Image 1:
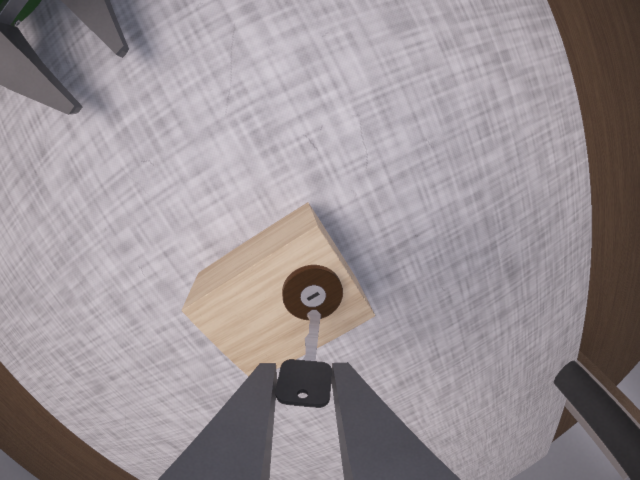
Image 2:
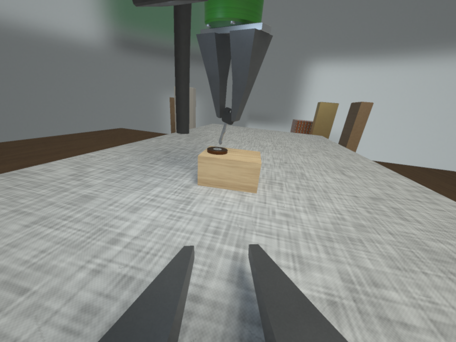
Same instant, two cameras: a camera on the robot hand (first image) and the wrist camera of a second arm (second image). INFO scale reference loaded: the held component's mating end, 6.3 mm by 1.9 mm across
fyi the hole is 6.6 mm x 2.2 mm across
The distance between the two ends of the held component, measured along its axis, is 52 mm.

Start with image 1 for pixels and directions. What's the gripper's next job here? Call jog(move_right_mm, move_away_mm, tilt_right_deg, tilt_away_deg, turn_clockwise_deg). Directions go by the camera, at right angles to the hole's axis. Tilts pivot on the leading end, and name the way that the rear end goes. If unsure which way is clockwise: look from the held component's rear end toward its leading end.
jog(1.0, -4.2, 13, -5, -32)
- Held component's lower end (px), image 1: [314, 311]
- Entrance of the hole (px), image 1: [313, 296]
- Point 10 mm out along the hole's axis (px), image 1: [315, 307]
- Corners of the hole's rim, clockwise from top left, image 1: [306, 298], [317, 291], [320, 294], [308, 301]
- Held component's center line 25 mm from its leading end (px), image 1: [309, 350]
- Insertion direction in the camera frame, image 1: [-0.14, -0.36, 0.92]
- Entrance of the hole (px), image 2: [217, 149]
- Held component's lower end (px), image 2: [219, 144]
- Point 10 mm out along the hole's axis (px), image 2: [217, 142]
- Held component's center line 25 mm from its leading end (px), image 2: [225, 127]
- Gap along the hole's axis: 7 mm
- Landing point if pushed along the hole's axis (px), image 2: [219, 148]
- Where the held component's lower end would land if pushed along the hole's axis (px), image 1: [312, 303]
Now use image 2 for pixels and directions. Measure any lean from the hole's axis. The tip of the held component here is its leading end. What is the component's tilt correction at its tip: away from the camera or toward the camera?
The tip needs 2.9° toward the camera.
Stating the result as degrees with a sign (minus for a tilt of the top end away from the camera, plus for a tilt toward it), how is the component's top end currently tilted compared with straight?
+2.9°
